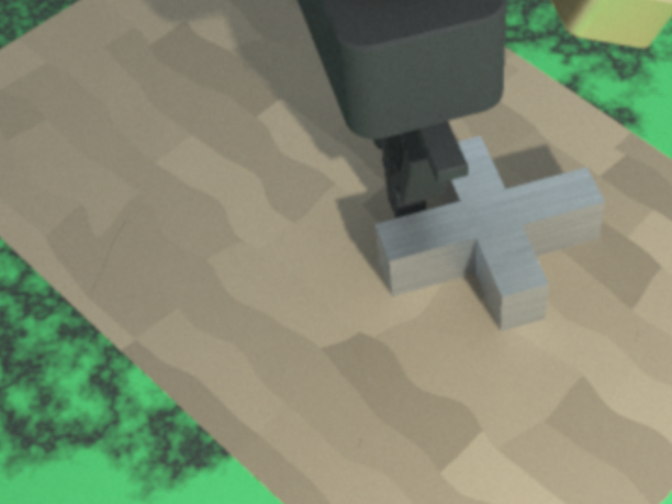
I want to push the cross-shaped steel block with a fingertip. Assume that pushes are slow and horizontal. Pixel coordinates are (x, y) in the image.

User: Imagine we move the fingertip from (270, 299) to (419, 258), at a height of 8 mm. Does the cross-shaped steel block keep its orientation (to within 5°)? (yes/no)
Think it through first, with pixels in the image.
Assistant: In the image, it goes mostly right.
The center of mass is at (490, 231). Projected to the push's height, it's at (490, 237).
The push's line passes through the center of mass.
Pushing right, through the center of mass, slides it with almost no turn.
Answer: yes
